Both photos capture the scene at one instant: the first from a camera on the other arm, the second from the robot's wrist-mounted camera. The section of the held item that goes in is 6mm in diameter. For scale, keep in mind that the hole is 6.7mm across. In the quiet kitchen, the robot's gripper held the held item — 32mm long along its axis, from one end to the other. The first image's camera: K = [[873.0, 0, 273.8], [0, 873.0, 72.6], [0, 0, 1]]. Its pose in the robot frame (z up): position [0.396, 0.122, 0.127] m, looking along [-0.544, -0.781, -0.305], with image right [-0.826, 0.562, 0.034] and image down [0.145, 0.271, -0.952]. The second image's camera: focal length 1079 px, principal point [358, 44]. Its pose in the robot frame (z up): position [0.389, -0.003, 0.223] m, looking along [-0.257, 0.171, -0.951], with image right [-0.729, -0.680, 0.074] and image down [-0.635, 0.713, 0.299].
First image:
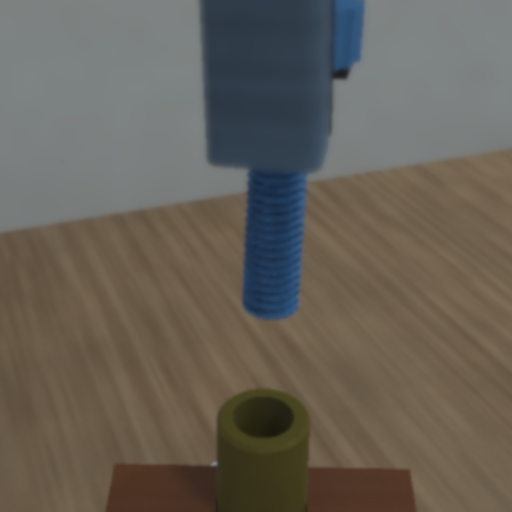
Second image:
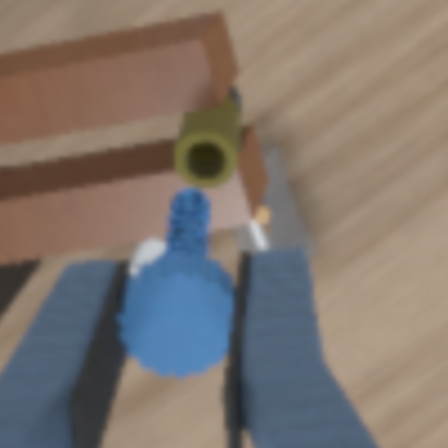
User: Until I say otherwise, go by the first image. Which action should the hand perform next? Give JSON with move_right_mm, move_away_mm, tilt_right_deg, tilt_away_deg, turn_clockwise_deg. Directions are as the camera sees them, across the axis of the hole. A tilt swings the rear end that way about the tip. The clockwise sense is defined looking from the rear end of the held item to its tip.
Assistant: {"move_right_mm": -0.5, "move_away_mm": 1.4, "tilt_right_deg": -2, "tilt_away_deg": -2, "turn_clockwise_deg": 0}
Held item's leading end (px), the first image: [270, 305]
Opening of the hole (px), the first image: [263, 416]
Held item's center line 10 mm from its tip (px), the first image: [275, 216]
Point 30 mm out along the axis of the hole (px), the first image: [268, 164]
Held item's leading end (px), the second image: [190, 205]
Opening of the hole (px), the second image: [205, 160]
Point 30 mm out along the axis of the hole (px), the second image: [191, 247]
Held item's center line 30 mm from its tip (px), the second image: [180, 316]
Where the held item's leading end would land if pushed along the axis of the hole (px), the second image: [197, 165]
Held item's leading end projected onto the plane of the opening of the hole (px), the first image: [267, 425]

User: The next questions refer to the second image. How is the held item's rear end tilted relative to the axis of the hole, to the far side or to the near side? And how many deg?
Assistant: Far side, 1 deg

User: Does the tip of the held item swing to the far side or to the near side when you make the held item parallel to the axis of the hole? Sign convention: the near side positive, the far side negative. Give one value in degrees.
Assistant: -1
